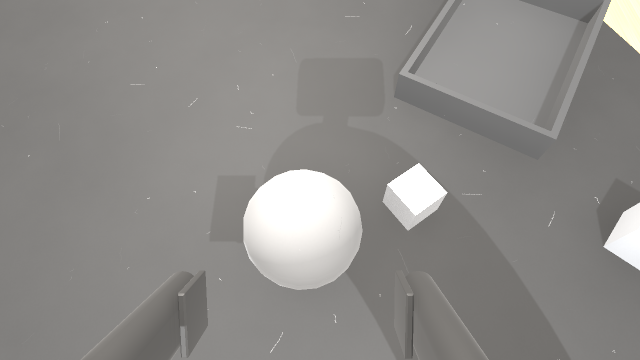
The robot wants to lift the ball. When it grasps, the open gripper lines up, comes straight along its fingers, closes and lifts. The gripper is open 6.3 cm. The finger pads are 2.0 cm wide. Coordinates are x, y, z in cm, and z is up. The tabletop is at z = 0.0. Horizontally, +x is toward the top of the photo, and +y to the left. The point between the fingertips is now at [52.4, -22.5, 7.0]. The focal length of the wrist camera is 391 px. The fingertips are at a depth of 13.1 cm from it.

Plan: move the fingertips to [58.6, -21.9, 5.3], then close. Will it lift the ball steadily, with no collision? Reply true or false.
false

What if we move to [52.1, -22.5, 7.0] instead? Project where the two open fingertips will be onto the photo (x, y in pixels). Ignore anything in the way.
[206, 307] and [395, 307]

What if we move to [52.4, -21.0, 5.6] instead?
[176, 305] and [347, 305]

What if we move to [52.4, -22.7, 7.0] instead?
[213, 298] and [400, 298]

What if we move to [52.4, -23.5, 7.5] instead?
[235, 295] and [429, 295]

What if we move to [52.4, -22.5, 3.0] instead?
[233, 316] and [380, 316]

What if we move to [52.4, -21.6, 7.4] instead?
[177, 295] and [369, 295]
